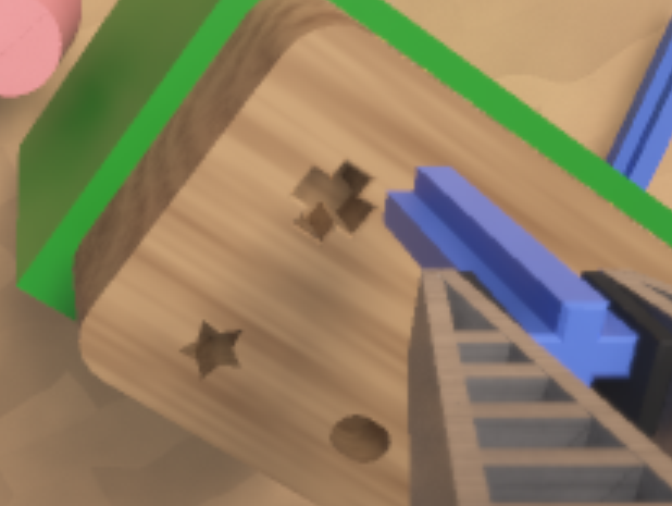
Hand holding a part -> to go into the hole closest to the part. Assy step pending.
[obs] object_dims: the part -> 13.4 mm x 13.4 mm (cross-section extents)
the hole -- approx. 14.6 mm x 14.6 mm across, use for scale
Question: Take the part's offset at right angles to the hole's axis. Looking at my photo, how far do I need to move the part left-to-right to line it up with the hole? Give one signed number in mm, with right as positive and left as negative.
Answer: -6.4 mm
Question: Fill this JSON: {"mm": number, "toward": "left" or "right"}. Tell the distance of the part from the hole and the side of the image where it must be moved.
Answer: {"mm": 6.4, "toward": "left"}
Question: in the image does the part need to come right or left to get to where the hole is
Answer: left
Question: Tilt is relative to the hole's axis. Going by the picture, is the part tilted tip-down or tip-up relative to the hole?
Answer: tip-down
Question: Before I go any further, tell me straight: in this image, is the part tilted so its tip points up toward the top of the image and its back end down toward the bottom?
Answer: No
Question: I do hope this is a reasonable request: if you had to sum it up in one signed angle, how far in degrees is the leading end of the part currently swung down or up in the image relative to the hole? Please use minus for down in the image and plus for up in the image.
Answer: -2°
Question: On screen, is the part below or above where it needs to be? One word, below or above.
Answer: above
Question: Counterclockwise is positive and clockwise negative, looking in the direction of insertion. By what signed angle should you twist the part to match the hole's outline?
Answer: -33°
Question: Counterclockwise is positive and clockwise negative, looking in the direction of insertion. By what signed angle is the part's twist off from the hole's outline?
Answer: +33°
